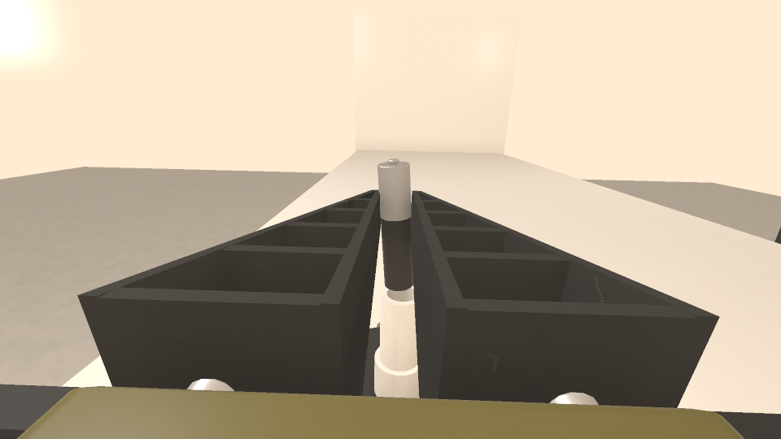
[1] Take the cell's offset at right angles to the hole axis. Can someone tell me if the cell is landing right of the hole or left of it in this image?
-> It's landing left of it.
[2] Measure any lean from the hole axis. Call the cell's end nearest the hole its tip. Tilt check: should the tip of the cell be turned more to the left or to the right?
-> left
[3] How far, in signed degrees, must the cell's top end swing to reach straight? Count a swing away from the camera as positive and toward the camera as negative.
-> +2°
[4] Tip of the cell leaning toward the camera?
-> No
